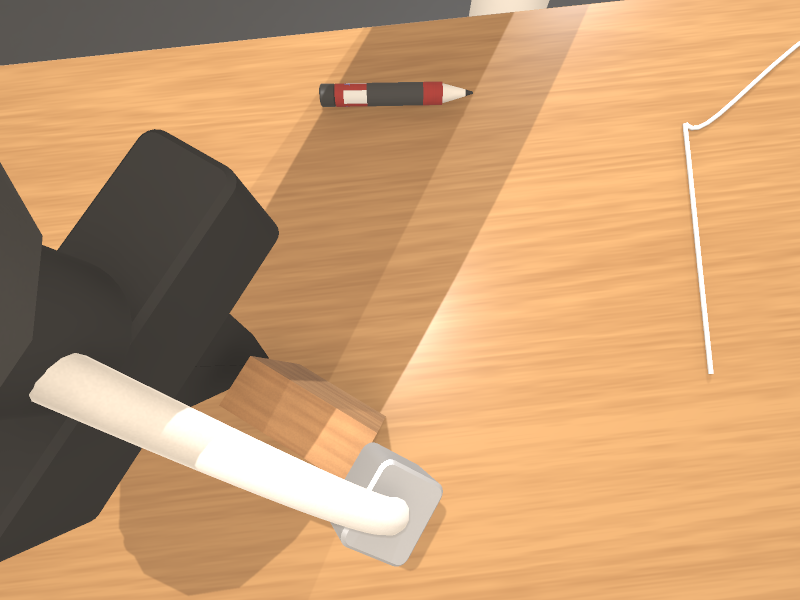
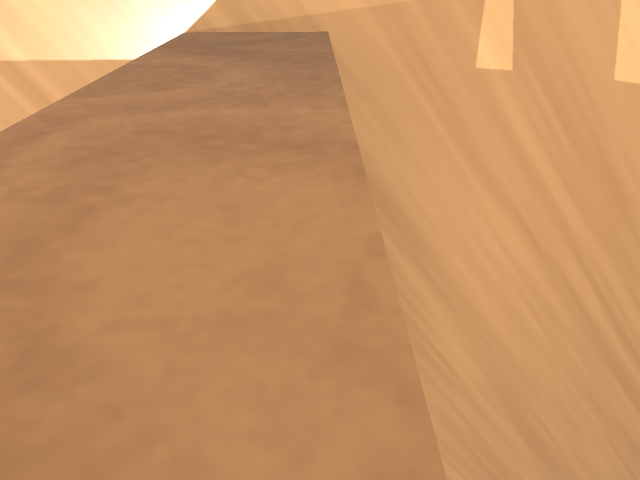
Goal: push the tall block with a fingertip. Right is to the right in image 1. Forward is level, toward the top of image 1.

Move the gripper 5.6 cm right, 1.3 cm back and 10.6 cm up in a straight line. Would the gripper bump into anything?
Yes
